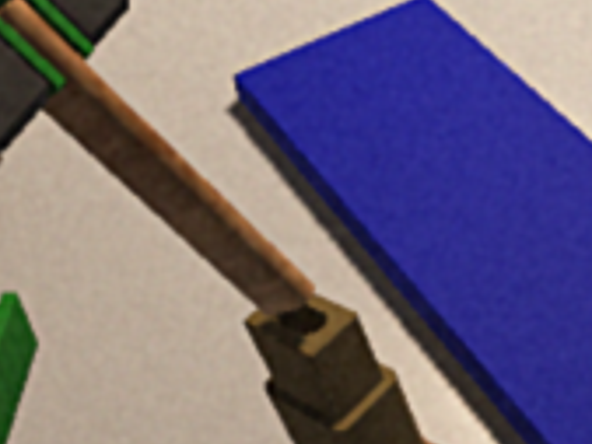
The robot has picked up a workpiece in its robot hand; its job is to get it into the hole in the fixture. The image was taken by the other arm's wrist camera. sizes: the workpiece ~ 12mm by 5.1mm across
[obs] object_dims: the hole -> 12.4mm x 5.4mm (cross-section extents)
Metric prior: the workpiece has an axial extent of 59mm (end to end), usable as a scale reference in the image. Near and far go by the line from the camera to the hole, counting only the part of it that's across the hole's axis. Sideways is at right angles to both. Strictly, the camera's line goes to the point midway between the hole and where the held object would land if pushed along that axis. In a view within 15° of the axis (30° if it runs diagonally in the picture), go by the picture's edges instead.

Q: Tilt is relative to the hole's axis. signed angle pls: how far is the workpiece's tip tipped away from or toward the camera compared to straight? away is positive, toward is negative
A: -10.4°

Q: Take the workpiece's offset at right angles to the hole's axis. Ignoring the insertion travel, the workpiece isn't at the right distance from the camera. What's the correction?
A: Move it farther from the camera.

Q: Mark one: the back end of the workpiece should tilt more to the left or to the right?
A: right

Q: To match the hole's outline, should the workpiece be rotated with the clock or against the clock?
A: with

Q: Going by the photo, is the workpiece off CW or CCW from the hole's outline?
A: It's off 17.3° CCW.

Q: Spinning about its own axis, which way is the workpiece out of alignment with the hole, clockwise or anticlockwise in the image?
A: It's out anticlockwise.
